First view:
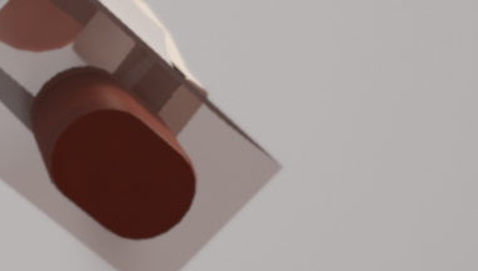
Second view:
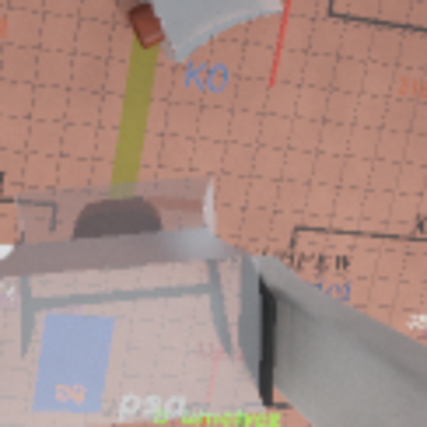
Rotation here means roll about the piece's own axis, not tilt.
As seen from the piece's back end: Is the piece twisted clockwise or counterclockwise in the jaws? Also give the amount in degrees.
5.3° counterclockwise
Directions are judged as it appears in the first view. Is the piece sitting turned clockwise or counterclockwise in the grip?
Clockwise
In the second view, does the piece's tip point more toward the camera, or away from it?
Away
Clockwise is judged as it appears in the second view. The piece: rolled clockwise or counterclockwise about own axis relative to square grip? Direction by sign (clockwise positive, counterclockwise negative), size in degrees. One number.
-5.3
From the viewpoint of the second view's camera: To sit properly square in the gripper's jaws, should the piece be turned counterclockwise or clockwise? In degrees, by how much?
5.3° clockwise
